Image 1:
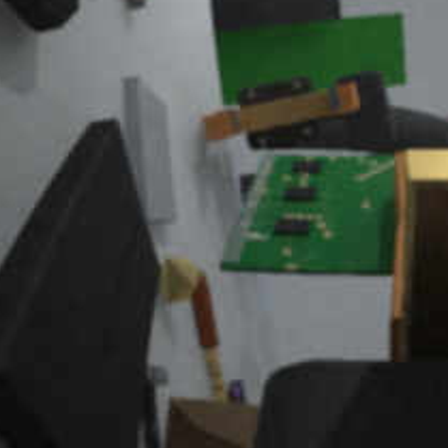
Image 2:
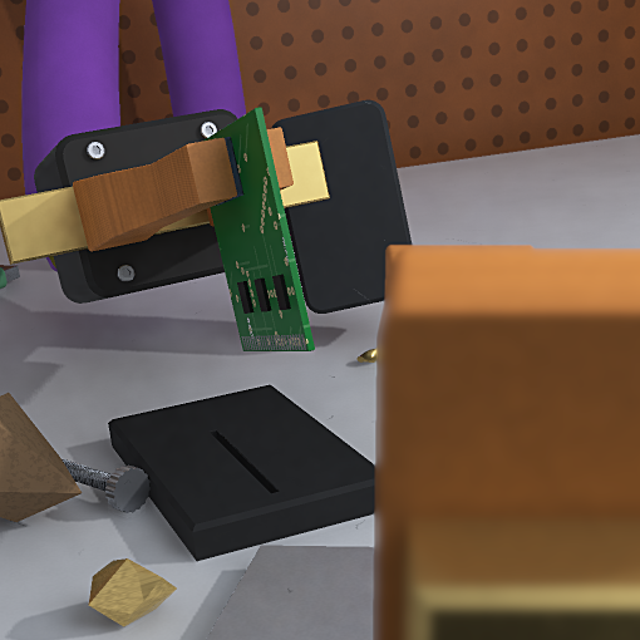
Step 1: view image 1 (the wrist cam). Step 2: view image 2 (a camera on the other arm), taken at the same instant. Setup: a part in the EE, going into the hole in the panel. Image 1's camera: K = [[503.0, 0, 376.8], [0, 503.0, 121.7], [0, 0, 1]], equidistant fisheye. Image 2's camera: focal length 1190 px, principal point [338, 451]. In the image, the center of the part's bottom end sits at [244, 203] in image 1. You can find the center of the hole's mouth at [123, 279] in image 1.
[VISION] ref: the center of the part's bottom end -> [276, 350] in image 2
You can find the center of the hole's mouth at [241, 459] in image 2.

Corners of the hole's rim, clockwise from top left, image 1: [137, 219], [139, 225], [106, 360], [103, 354]
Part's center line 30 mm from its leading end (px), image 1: [363, 205]
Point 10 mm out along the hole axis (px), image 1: [161, 276]
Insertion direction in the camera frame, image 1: [-0.97, 0.13, -0.21]
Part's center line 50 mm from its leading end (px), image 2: [229, 144]
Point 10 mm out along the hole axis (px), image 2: [237, 423]
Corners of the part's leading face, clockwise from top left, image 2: [243, 351], [249, 350], [314, 350], [308, 351]
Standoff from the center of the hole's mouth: 32.0 mm
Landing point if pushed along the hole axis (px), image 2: [290, 471]
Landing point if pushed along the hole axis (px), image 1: [124, 218]
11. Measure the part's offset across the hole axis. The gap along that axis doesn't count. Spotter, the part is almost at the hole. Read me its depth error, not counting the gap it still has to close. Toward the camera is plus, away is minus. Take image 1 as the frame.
-8.0 mm
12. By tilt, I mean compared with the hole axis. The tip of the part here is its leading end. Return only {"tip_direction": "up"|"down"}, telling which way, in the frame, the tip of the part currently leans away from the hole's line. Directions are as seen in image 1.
{"tip_direction": "up"}
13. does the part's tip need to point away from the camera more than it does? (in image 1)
no
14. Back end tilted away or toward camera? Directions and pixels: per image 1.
toward
